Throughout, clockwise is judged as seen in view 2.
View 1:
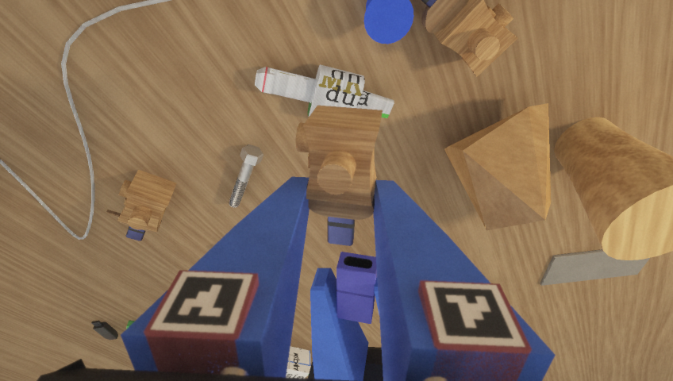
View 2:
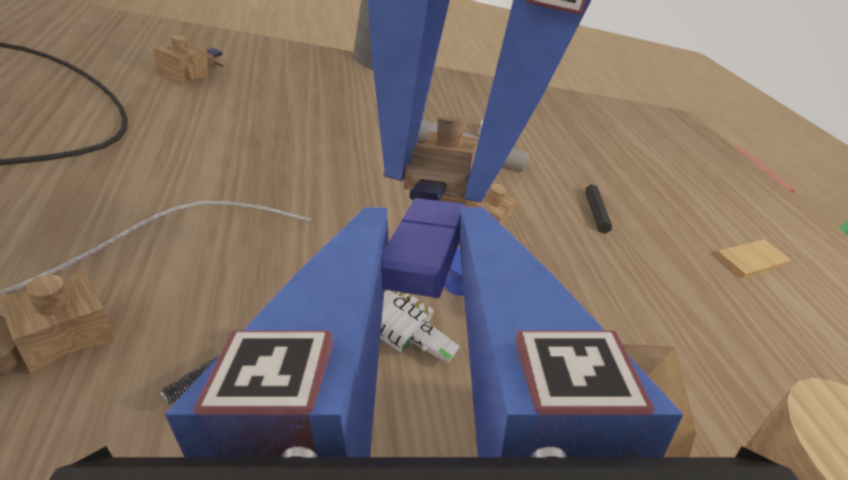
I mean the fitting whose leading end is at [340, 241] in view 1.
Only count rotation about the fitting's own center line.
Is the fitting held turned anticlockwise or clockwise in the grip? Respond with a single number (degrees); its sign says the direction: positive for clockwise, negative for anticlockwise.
-7.6
